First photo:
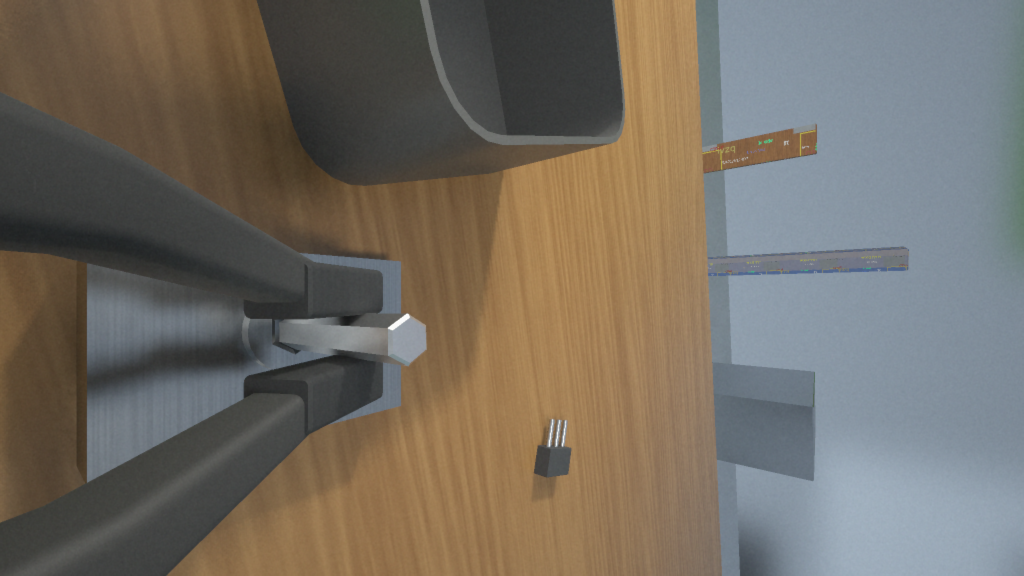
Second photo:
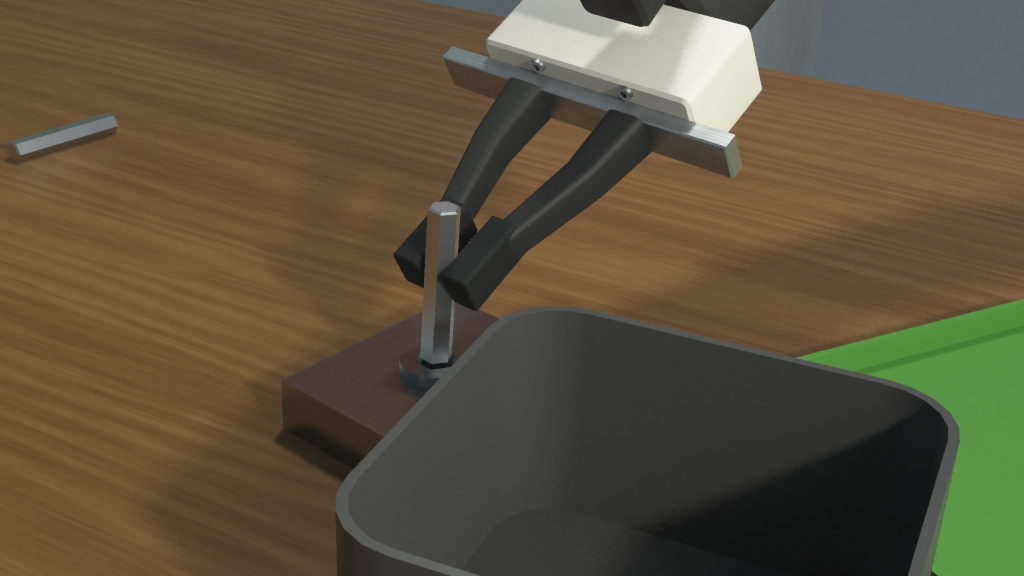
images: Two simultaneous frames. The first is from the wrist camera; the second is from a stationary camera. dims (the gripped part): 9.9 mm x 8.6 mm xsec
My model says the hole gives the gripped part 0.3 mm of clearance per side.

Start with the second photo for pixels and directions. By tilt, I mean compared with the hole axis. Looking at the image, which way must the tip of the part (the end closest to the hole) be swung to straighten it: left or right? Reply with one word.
right
